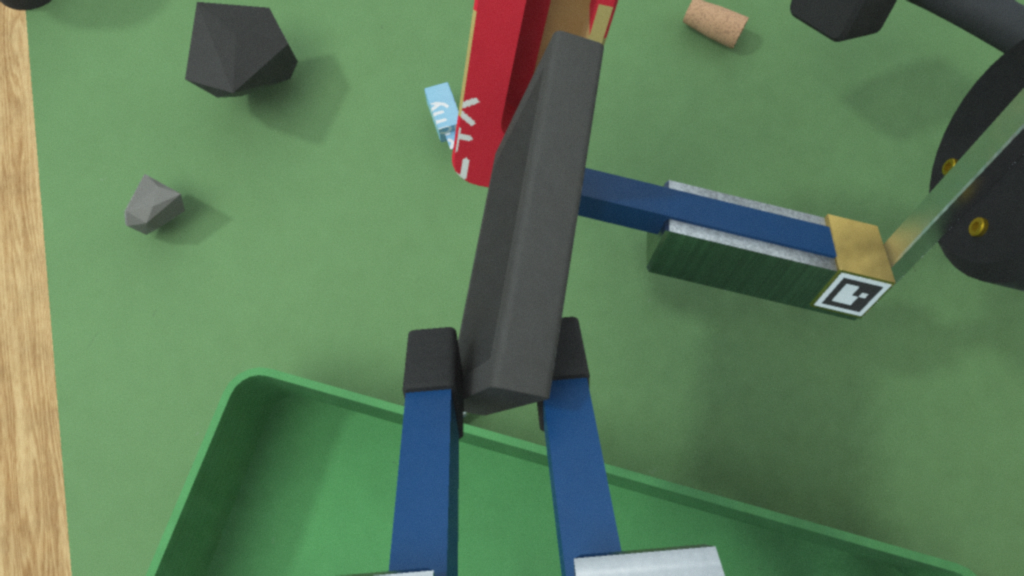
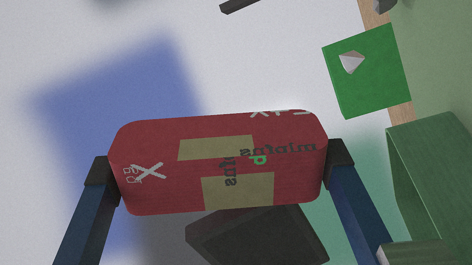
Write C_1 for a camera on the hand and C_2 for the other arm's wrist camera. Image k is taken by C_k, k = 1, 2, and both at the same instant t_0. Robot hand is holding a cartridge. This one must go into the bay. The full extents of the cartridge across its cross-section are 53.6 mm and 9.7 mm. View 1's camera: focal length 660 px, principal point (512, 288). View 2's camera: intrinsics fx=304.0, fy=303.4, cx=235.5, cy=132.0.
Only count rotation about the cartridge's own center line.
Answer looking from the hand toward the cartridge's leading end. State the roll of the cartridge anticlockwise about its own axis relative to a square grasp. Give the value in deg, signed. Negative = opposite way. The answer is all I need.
-14.7
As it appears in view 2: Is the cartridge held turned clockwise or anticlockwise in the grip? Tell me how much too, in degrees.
Anticlockwise, 14.7°
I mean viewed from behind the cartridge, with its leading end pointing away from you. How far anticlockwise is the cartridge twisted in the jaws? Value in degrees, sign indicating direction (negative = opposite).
-14.7
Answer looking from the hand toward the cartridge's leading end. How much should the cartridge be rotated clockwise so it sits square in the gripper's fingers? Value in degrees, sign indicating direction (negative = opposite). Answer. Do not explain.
-14.7
